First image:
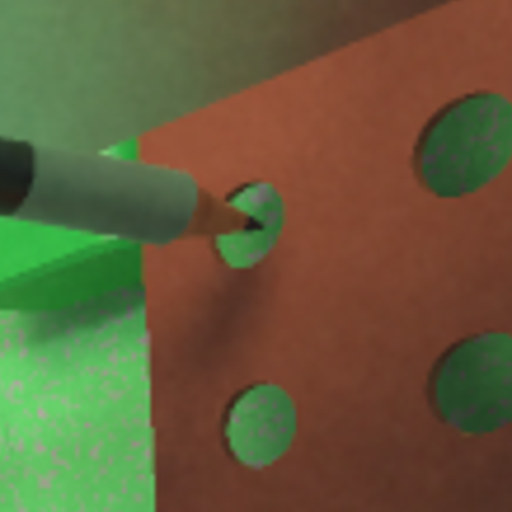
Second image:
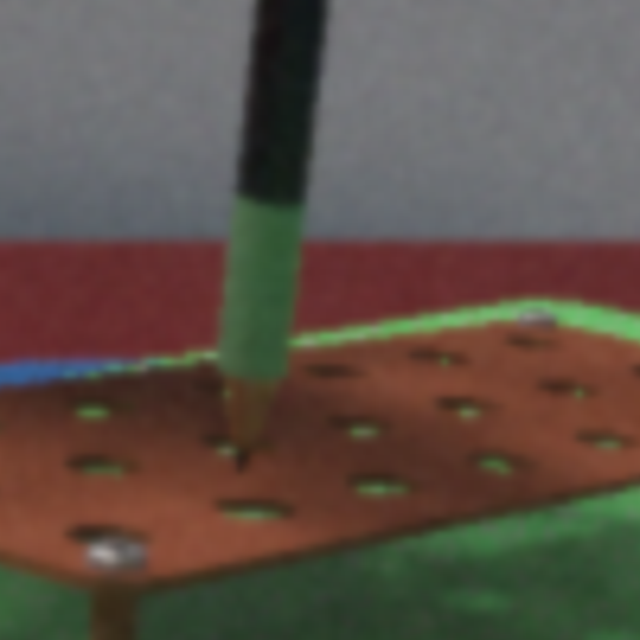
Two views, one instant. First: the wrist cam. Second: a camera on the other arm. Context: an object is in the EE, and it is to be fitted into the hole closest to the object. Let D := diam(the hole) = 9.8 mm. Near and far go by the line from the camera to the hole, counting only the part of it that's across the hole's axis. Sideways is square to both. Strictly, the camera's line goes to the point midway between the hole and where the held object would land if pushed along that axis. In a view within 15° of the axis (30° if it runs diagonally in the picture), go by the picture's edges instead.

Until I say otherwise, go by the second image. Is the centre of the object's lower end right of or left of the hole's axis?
Left
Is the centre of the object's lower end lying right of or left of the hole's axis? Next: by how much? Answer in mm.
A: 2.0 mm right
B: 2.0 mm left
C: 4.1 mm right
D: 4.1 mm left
B
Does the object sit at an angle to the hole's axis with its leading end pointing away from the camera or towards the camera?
Away
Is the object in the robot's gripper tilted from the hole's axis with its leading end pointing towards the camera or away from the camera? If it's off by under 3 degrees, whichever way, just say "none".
Away
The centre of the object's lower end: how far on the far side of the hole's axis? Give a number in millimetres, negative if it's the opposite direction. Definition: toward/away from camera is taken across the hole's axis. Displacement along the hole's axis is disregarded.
+4.3
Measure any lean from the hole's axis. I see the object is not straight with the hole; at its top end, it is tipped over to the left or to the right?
It is tipped to the right.
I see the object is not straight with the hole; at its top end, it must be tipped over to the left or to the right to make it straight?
It must be tipped to the left.
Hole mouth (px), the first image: [245, 225]
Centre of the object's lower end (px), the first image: [261, 226]
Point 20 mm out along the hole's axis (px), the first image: [118, 204]
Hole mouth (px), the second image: [255, 508]
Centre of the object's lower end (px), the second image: [240, 472]
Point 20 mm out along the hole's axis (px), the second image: [267, 334]
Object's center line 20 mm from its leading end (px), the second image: [258, 305]
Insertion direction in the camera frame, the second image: [-0.10, 0.94, 0.33]
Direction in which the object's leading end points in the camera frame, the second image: [-0.14, 0.88, 0.46]
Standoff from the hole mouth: 3.0 mm
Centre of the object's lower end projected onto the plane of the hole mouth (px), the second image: [238, 498]
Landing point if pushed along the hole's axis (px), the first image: [280, 229]
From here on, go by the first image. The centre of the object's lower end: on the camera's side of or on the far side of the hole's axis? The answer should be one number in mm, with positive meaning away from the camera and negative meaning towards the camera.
-4.7
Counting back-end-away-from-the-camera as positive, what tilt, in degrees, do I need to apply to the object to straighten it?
-8 degrees
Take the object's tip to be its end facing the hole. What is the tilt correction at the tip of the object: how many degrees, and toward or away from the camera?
8° away from the camera
